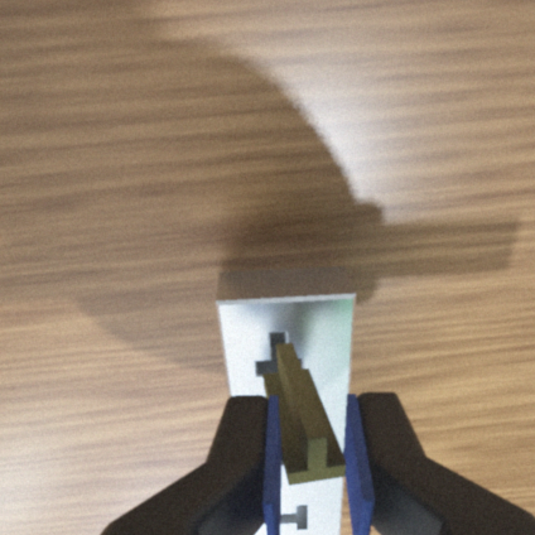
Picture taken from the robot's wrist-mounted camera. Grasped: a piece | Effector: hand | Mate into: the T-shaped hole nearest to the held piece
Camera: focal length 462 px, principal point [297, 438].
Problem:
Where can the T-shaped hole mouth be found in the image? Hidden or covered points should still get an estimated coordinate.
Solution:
[278, 354]
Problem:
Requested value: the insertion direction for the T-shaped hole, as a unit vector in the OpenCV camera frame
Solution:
[-0.08, -0.66, 0.75]
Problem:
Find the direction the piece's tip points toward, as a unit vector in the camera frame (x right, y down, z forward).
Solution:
[-0.20, -0.64, 0.74]
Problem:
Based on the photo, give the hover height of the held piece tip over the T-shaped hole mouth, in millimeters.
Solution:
5
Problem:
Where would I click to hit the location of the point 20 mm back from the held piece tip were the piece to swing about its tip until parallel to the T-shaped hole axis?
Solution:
[290, 414]
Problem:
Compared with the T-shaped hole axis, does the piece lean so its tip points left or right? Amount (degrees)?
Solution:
7° left
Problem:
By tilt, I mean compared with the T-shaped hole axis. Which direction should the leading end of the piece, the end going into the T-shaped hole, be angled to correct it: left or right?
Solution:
right
